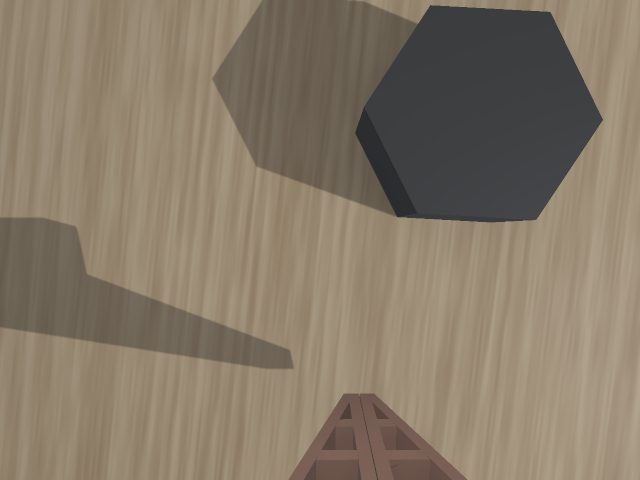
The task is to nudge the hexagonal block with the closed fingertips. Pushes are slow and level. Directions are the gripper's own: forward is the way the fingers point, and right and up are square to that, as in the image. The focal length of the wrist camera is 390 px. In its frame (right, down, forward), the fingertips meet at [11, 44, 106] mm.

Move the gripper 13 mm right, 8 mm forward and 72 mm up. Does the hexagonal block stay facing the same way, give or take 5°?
No.

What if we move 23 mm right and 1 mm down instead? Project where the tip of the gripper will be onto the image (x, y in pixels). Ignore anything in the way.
[441, 406]
